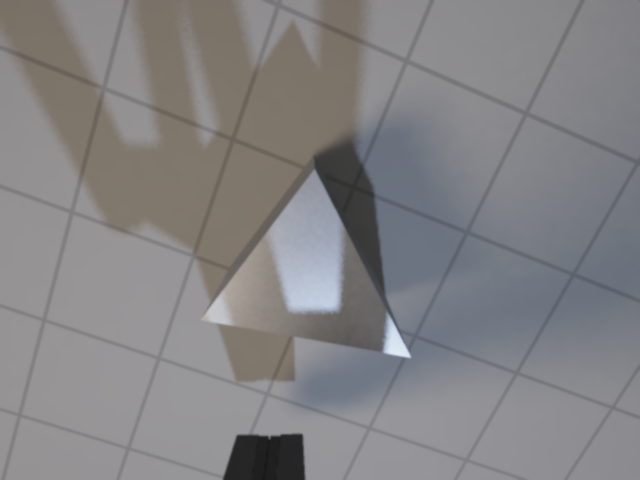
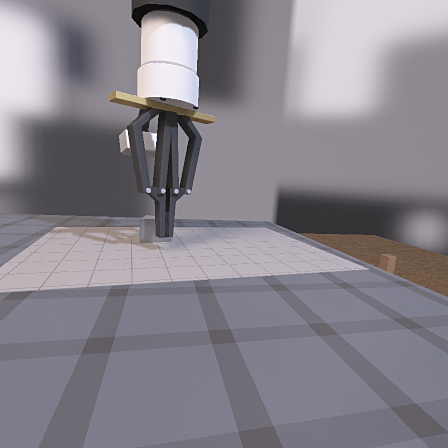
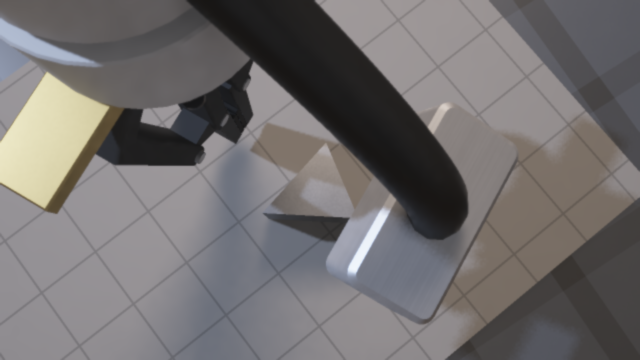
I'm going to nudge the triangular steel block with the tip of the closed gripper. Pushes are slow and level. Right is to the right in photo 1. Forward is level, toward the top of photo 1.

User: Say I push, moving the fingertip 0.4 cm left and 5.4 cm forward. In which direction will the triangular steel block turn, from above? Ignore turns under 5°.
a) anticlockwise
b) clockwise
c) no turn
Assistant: b
